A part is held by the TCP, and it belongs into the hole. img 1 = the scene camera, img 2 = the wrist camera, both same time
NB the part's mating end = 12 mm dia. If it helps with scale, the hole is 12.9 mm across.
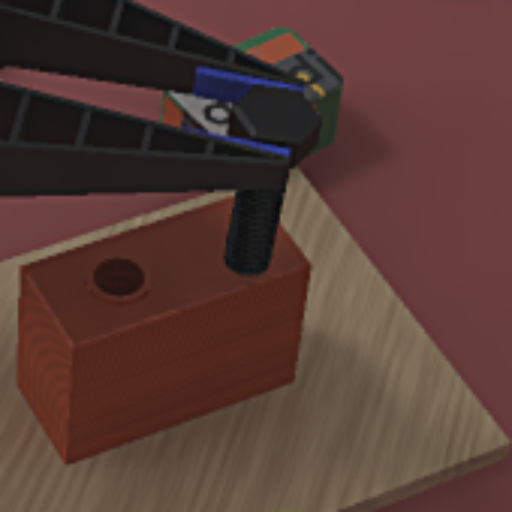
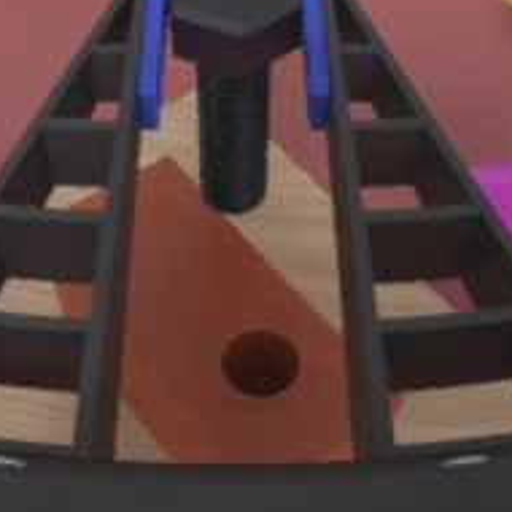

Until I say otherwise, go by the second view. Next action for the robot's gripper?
Swing the part's back end 3° towards the camera, pivoting on its tip. Shift the part 6.7 mm right and 30.2 mm towards the camera. Then slide it straight in.
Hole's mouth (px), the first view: (118, 276)
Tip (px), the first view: (246, 260)
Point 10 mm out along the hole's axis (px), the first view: (120, 248)
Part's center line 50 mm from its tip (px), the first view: (277, 110)
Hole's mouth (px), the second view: (260, 363)
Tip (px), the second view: (233, 190)
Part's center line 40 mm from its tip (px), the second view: (233, 31)
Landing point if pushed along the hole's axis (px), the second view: (232, 215)
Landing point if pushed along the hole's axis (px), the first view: (243, 284)
